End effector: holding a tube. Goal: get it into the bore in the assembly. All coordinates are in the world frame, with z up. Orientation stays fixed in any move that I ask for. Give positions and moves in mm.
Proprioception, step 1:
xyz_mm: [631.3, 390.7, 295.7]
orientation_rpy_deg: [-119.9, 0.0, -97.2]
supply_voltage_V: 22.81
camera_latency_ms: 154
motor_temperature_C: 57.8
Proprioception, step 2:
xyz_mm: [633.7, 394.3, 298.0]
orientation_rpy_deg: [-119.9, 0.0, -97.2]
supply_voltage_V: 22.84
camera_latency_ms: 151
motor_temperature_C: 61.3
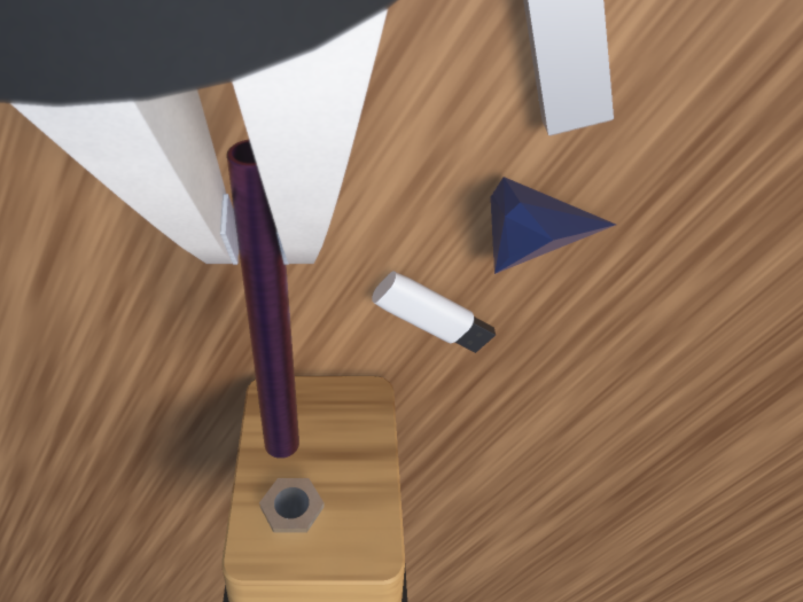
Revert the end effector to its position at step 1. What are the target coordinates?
[631.3, 390.7, 295.7]
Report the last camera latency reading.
151 ms
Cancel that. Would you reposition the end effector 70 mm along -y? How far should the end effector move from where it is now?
[0.0, -70.0, 0.0]
